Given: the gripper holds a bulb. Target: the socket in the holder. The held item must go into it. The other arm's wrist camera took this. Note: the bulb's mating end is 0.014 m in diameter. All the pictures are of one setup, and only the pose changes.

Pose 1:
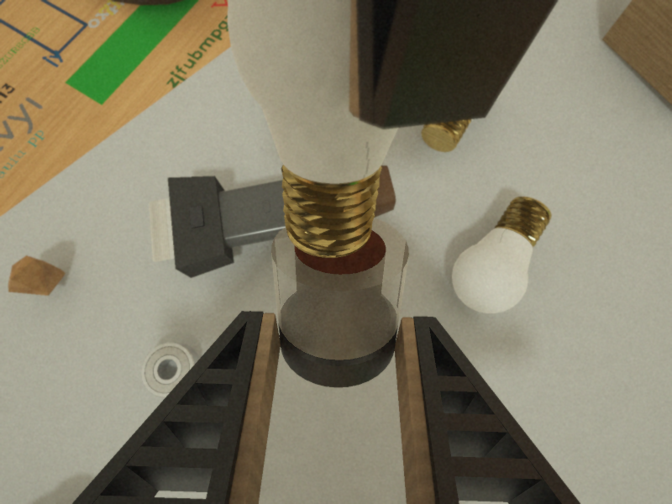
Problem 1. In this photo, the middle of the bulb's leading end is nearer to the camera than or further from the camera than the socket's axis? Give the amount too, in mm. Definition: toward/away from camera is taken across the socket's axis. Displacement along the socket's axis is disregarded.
0 mm
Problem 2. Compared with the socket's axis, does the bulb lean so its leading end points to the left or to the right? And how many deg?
left, 2 degrees
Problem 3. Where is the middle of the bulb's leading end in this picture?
[328, 228]
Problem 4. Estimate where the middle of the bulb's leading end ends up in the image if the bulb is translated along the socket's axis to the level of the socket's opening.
[328, 246]
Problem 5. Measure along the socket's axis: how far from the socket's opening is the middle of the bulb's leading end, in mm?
4 mm

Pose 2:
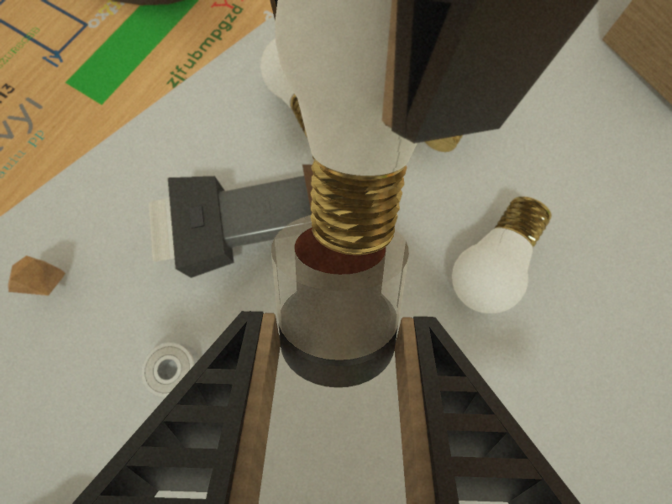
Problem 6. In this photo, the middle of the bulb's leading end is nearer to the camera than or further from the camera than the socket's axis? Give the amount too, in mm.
further, 1 mm
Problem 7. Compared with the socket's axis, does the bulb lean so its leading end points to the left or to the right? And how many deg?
left, 2 degrees
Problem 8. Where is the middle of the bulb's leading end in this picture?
[352, 230]
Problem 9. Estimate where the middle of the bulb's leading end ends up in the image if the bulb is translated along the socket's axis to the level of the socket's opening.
[352, 242]
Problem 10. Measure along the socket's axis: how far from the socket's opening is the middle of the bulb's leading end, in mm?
2 mm

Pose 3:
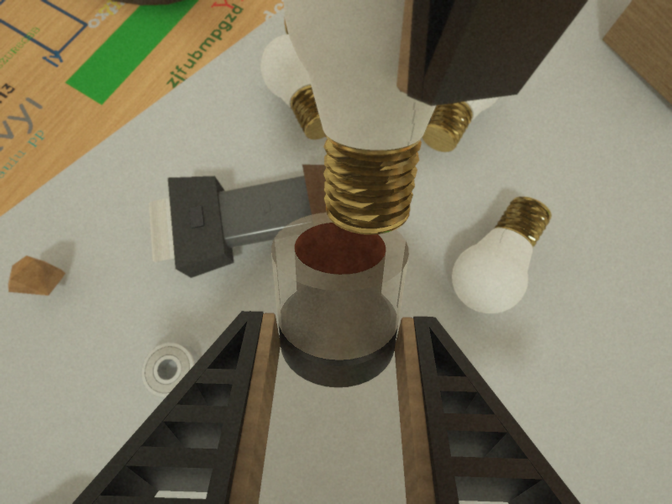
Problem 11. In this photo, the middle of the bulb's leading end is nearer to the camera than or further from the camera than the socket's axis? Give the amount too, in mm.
further, 2 mm
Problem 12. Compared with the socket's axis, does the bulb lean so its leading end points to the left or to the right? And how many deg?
0 degrees
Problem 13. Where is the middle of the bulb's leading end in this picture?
[367, 210]
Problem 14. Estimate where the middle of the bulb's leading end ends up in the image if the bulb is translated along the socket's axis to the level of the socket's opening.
[365, 239]
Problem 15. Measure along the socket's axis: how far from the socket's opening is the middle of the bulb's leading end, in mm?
6 mm

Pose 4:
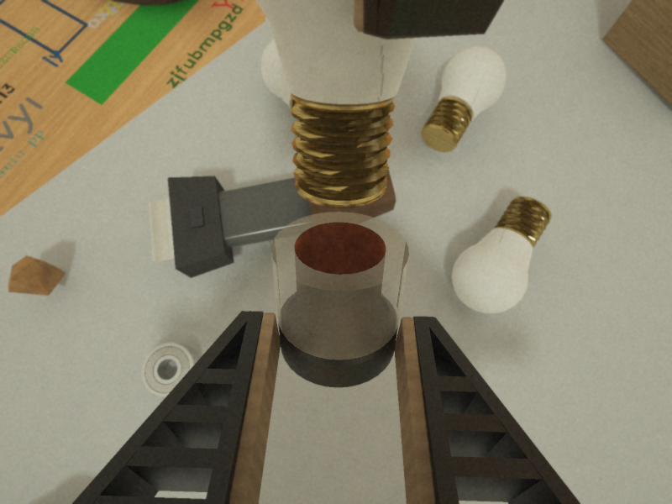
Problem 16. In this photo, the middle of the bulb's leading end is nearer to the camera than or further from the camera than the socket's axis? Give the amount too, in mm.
0 mm
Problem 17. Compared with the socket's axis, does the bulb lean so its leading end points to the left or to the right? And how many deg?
0 degrees
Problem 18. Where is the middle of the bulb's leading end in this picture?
[340, 187]
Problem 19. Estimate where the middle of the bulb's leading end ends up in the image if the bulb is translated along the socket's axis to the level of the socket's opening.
[339, 246]
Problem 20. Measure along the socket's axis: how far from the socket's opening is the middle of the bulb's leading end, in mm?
11 mm

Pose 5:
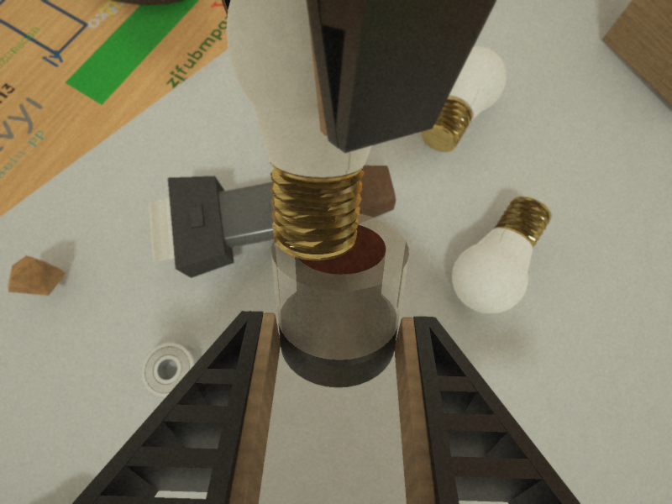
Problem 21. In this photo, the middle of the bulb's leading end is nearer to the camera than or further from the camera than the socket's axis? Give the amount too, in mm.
further, 1 mm
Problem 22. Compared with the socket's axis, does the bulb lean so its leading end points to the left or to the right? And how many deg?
left, 2 degrees
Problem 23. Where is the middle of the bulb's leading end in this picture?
[315, 238]
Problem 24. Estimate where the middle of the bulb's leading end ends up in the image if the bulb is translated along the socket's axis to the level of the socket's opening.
[315, 243]
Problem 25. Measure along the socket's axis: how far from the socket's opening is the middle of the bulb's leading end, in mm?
1 mm

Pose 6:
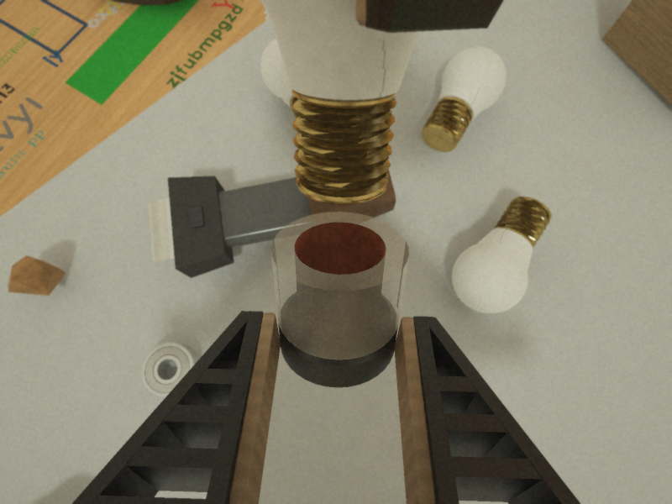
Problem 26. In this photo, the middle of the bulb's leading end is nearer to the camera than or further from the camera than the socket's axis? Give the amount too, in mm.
0 mm
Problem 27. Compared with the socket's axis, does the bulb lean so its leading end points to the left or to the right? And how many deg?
0 degrees
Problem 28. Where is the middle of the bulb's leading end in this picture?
[341, 184]
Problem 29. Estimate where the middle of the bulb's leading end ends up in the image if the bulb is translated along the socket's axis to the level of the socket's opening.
[340, 245]
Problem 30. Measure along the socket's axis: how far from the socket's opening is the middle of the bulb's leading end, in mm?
11 mm

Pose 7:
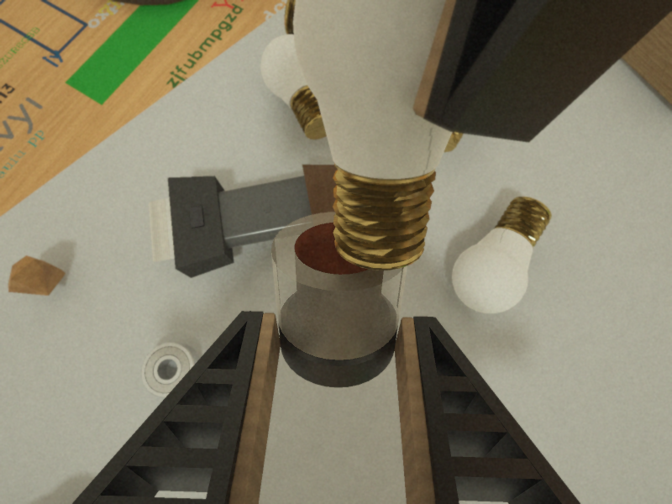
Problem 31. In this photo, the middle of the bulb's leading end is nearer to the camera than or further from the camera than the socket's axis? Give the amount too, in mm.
nearer, 4 mm
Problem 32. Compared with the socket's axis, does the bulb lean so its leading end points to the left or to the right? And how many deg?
right, 1 degree
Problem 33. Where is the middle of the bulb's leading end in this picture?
[378, 245]
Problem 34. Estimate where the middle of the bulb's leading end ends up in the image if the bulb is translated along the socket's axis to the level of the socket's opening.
[377, 261]
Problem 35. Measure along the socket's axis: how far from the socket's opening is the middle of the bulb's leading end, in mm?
3 mm
